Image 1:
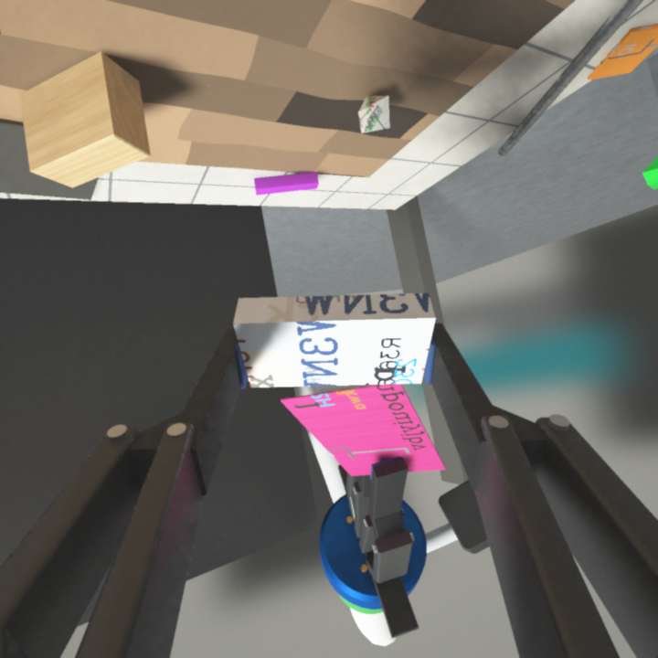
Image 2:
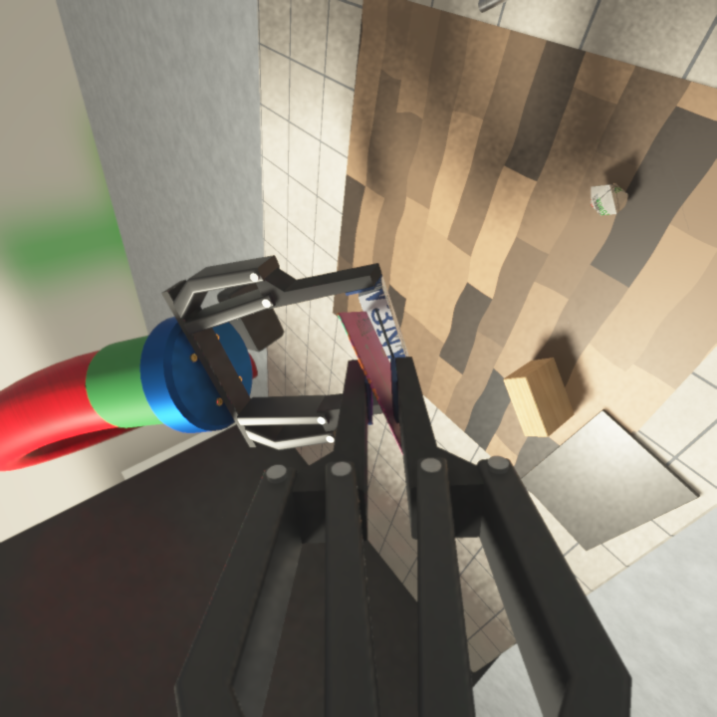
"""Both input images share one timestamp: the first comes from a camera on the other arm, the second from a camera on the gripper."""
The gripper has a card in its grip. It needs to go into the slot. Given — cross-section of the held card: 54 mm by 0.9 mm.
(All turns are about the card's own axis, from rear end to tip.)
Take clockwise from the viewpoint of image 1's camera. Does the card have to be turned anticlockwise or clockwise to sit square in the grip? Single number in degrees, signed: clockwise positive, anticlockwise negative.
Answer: -22
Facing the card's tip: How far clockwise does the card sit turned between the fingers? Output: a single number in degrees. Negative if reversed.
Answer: +22
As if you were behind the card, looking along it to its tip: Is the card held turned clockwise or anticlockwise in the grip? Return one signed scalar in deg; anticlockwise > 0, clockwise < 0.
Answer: +22
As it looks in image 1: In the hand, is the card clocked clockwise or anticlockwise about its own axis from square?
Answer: Clockwise
